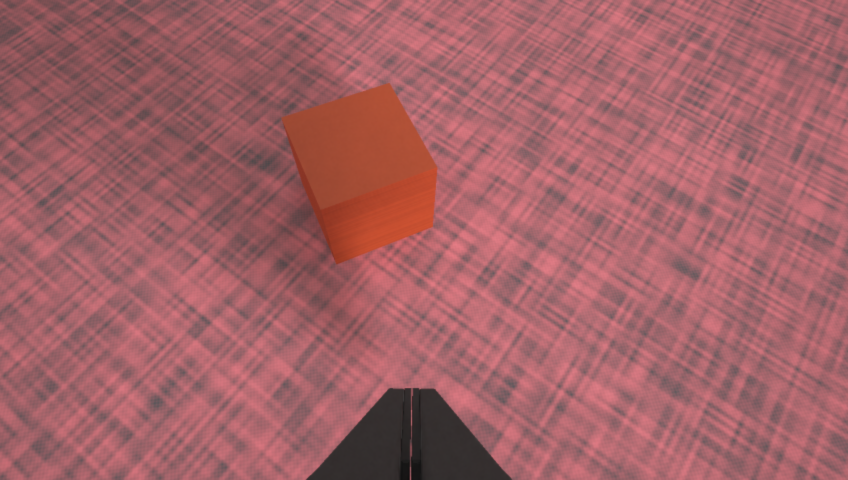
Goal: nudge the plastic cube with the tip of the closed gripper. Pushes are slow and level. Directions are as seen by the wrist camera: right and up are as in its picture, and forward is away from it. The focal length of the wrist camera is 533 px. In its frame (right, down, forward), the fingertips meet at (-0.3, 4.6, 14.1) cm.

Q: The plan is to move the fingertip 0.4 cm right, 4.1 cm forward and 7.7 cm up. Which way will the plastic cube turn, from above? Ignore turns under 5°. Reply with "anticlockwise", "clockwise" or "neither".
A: anticlockwise
